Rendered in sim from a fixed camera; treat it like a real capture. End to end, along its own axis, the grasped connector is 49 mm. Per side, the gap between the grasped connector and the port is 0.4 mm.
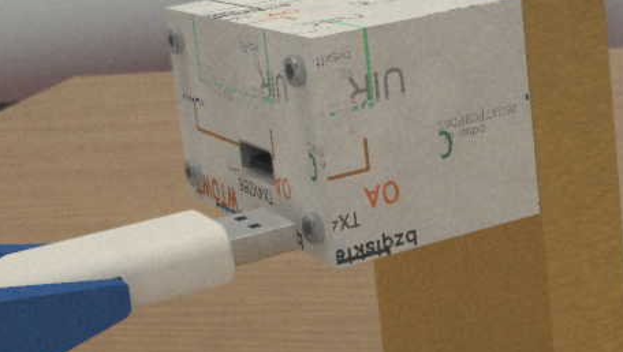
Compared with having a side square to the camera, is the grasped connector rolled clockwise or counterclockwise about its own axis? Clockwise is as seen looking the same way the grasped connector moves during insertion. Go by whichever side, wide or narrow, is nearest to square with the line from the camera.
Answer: clockwise
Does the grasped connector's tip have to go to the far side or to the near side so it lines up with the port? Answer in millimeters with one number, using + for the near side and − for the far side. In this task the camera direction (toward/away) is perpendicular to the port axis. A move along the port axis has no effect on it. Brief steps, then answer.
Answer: Tip at (281, 227), port at (256, 161)
Gap along the axis ≈ 2.5 mm
Pushed straight in, it lands at (295, 223)
Its miss has a component of 22.8 px to the near side
Scale that way ≈ 2.38 px/mm
Offset = 22.8 / 2.38 = 9.6 mm
So: -9.6
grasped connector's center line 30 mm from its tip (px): (104, 273)
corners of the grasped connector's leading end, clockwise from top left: (263, 206), (296, 222), (299, 249), (266, 232)
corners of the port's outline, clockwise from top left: (239, 140), (271, 152), (275, 183), (243, 169)
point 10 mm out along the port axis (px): (202, 174)
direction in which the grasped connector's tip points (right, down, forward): [0.89, -0.17, 0.43]
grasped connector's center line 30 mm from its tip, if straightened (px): (104, 273)
